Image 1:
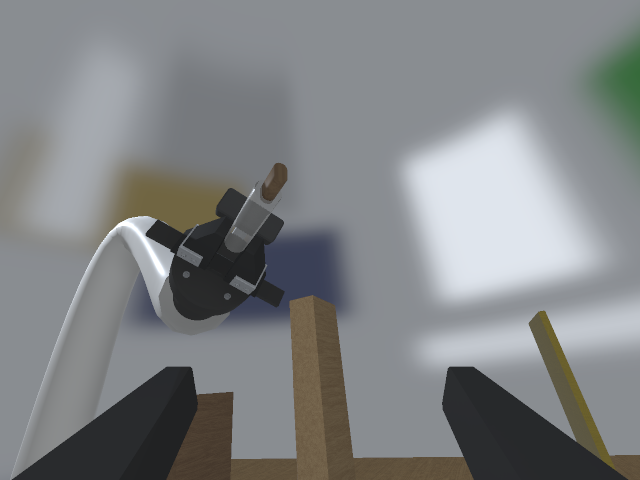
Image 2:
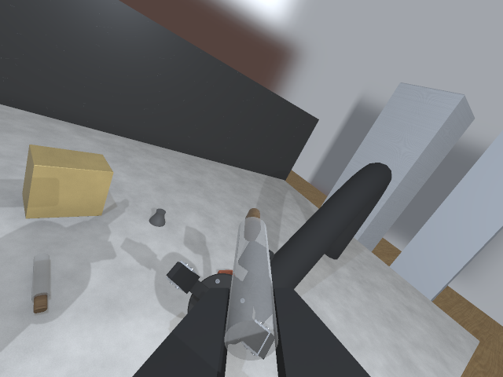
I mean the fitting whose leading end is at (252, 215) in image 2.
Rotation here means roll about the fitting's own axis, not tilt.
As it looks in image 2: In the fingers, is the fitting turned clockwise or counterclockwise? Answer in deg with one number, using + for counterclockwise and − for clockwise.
-26
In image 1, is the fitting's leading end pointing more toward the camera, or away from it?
toward
